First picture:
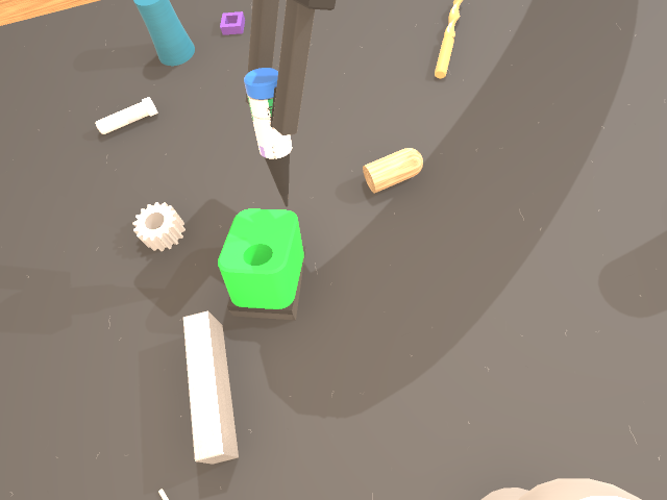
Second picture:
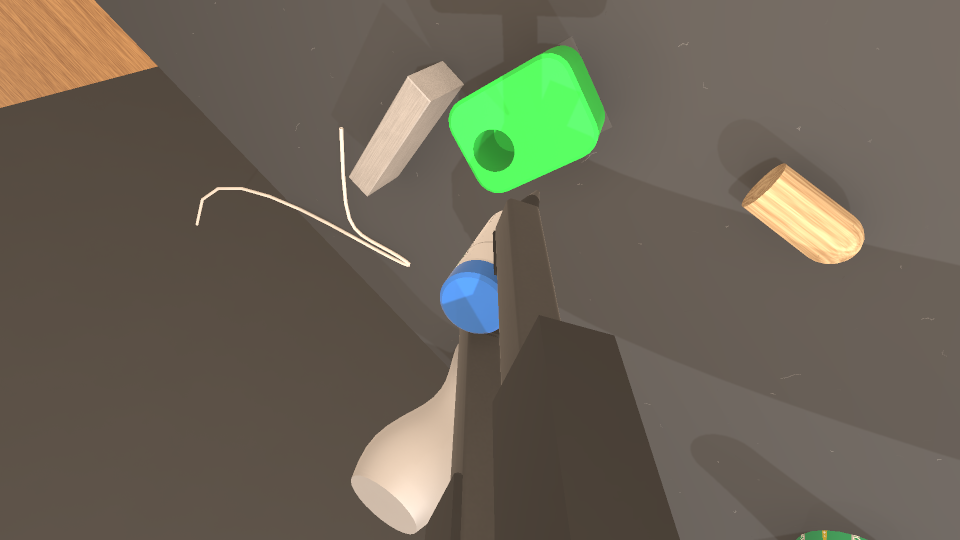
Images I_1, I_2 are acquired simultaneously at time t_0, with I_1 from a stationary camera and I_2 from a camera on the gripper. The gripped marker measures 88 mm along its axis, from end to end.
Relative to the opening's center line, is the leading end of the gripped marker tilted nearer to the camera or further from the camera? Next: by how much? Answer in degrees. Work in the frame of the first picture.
0°

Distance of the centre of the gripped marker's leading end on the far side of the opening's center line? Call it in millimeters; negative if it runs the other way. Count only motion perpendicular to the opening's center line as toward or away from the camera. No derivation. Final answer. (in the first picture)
10.5

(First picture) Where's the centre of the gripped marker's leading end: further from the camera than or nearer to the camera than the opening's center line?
Further

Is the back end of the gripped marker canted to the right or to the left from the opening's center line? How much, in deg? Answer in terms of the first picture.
0°
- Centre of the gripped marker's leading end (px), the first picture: (286, 206)
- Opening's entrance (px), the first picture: (258, 254)
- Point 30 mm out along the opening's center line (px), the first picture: (248, 221)
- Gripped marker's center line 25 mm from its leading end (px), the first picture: (280, 174)
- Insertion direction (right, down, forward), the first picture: [0.08, 0.68, 0.73]
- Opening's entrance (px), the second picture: (493, 150)
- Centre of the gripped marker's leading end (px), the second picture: (537, 192)
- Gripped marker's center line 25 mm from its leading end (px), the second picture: (524, 214)
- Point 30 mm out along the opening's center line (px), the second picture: (474, 170)
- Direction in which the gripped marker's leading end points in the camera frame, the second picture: [0.28, -0.45, 0.85]
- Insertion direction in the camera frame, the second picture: [0.28, -0.45, 0.85]
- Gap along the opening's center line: 27.1 mm
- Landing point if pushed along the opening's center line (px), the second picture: (548, 172)
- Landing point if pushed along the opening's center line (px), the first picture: (292, 235)

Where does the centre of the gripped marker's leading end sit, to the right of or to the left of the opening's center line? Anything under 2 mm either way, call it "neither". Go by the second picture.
Right
